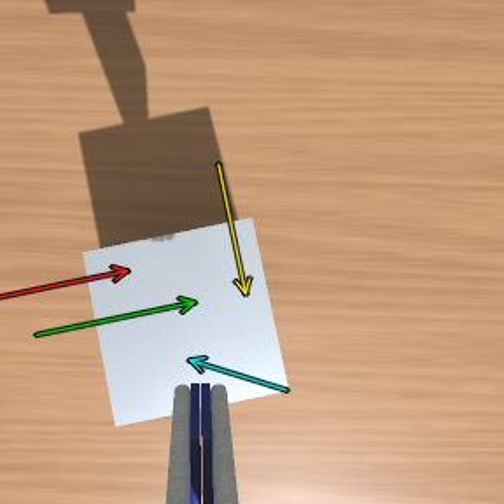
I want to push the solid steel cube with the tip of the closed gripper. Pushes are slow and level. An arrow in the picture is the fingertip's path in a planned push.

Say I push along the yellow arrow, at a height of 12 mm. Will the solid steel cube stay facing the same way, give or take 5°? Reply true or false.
false
